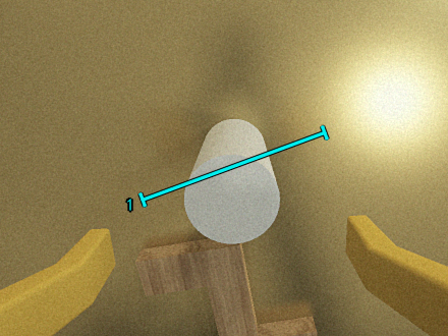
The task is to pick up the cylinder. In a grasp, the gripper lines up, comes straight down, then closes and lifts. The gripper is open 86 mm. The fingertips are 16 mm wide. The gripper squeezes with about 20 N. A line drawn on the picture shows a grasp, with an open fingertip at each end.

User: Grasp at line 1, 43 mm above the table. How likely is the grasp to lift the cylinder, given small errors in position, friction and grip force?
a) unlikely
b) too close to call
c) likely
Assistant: c
